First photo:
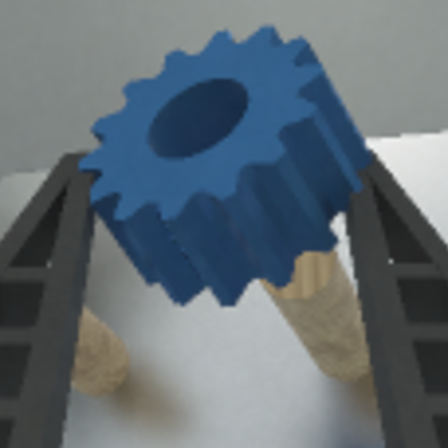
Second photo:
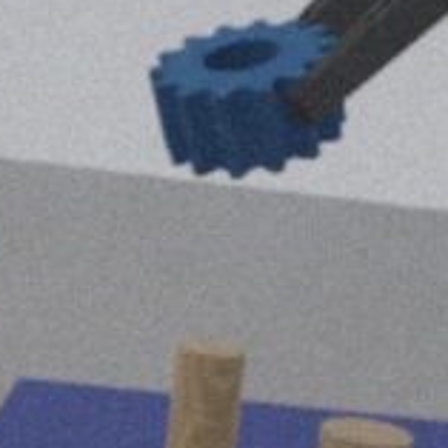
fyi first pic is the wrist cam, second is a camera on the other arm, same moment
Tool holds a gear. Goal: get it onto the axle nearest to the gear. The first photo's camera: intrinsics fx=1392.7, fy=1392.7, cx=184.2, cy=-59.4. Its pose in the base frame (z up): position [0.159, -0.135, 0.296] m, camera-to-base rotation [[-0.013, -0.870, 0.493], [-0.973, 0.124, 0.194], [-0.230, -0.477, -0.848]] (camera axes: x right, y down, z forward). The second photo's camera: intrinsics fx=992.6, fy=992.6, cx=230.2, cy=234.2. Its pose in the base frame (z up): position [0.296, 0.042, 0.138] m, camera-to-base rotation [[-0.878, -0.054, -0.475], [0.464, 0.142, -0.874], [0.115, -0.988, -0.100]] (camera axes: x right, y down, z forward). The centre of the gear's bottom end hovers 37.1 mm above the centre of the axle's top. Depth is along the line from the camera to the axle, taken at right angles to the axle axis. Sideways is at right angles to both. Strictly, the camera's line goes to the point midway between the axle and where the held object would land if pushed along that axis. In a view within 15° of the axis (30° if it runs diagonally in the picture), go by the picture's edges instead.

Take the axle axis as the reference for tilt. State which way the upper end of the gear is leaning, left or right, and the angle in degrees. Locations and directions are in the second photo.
Left, 15.5 degrees
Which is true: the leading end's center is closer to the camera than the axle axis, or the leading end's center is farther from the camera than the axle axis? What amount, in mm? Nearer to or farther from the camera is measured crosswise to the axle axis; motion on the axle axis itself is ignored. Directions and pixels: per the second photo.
Farther, 2.7 mm
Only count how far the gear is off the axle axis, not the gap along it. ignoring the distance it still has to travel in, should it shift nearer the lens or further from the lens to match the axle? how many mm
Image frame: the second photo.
nearer the lens, 2.7 mm
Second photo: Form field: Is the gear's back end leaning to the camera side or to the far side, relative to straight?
The back end leans 27.1° to the camera side.
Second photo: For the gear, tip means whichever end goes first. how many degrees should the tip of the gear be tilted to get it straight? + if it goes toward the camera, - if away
+27.1°
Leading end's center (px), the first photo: [251, 203]
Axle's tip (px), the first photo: [293, 258]
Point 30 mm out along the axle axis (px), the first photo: [254, 190]
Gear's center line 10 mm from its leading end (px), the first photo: [214, 144]
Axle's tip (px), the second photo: [212, 347]
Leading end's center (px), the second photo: [255, 133]
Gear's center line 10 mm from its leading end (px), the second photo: [246, 79]
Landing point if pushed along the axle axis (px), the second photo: [230, 346]
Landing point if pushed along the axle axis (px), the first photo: [301, 286]
